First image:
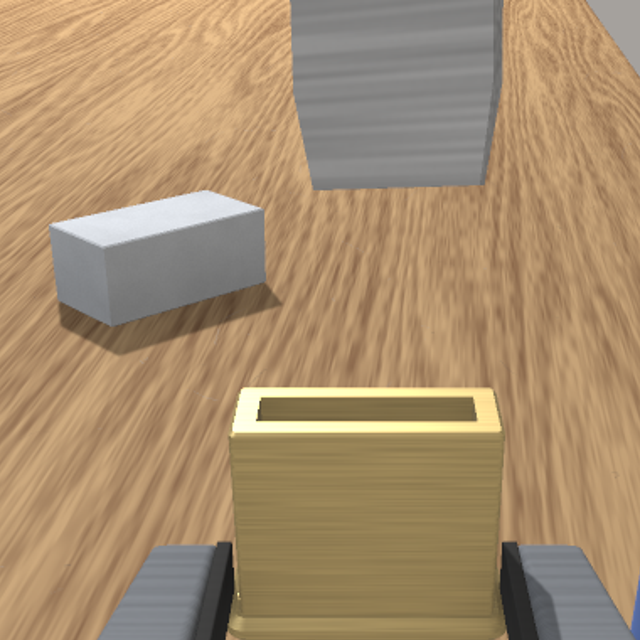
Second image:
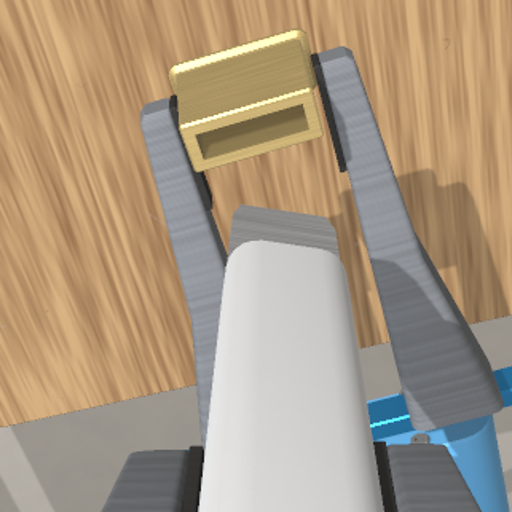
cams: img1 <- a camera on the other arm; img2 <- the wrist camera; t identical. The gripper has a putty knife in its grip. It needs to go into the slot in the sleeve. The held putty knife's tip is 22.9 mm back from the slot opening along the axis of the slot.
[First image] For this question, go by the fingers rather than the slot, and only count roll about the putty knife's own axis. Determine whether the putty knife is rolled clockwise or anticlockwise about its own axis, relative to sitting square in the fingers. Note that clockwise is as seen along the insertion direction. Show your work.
Across its leading end, its midline runs from (316,190) to (482,185)
Square in the fingers, that would run from (310,190) to (486,185)
So it's rolled about 10° clockwise
Answer: clockwise

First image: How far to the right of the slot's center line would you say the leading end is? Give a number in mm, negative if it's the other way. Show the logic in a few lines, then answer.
Leading end at (396,187), slot at (366,409)
Gap along the axis ≈ 22.9 mm
Pushed straight in, it lands at (393,429)
Its miss has a component of 26.9 px to the right
Scale that way ≈ 10.34 px/mm
Offset = 26.9 / 10.34 = 2.6 mm
Answer: 2.6

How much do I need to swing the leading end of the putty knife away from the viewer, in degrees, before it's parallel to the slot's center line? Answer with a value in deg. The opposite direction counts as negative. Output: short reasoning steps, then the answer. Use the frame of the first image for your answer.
If it were straight, the putty knife would be seen about 75° from end-on
It's seen about 91° from end-on
Its tail end leans 91 - 75 = 16° away from the viewer, so its leading end points toward the viewer
Answer: 16

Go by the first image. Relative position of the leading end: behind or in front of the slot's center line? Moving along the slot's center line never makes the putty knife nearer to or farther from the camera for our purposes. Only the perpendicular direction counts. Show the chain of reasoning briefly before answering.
The first image: leading end at (396,187), slot at (366,409)
The second image: leading end at (282,213), slot at (252,132)
Let g be the gap along the axis, d the offset away from the first image's camera, and s the offset to the right in the first image
s ≈ 2.6 mm
In the first image it looks 18.8 mm out along the axis: 0.9 g + 0.43 d - 0.01 s = 18.8
In the second image it looks 14.8 mm out along the axis: 0.49 g - 0.86 d - 0.11 s = 14.8
Solving: g = 23.0 mm, d = -4.4 mm
Answer: in front

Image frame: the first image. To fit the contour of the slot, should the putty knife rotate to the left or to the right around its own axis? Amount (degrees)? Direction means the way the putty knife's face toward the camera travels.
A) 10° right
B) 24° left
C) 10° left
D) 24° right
D

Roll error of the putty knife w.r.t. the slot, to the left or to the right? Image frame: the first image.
left
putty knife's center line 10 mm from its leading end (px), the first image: (394,62)
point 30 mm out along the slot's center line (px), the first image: (366,90)
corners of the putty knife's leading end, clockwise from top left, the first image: (313,190), (479,185), (484,185), (319,190)
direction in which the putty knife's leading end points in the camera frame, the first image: [0.02, 0.97, 0.24]
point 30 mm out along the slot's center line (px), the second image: (266,220)
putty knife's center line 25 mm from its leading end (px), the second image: (283,263)
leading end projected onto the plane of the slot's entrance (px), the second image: (271,148)
